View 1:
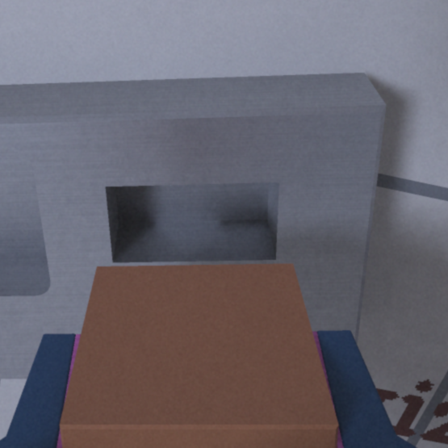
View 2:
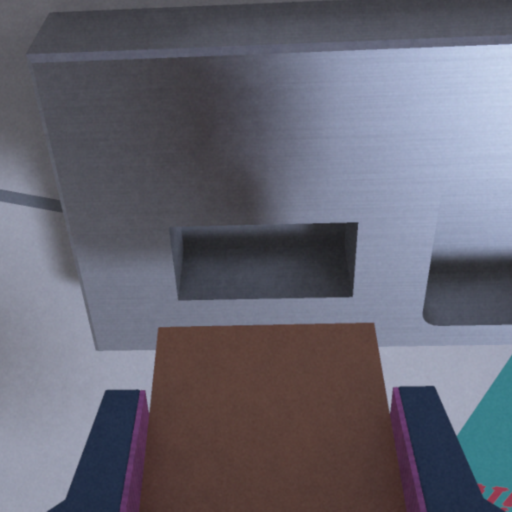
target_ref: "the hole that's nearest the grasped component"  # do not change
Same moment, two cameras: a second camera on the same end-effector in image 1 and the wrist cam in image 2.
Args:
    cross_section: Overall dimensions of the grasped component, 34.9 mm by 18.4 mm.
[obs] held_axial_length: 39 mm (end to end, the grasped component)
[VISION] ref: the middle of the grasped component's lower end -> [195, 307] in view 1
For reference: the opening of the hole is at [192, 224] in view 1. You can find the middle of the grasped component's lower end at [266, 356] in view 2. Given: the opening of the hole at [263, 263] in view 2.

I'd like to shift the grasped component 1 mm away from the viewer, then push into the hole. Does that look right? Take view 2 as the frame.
No. Swing the grasped component's rear end 5.8 degrees toward the viewer, pivoting on its leading end. Then make that move, and guide it straight in.
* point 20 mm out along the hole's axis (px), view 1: [194, 282]
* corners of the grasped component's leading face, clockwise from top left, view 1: [97, 265], [292, 262], [289, 347], [104, 348]
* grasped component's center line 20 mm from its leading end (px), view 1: [196, 381]
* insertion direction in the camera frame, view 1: [0.04, -0.47, 0.88]
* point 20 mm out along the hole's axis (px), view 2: [265, 338]
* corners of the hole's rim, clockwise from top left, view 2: [168, 226], [358, 222], [352, 297], [178, 300]
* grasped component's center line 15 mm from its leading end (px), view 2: [268, 437]
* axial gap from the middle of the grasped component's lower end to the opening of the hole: 25 mm
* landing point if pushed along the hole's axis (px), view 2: [263, 258]
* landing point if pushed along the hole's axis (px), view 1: [192, 229]

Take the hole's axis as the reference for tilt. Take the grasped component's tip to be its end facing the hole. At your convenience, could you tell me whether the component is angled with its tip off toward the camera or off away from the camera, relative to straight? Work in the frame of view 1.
Away

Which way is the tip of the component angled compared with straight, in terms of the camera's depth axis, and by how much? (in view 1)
Away from the camera, 5.8°
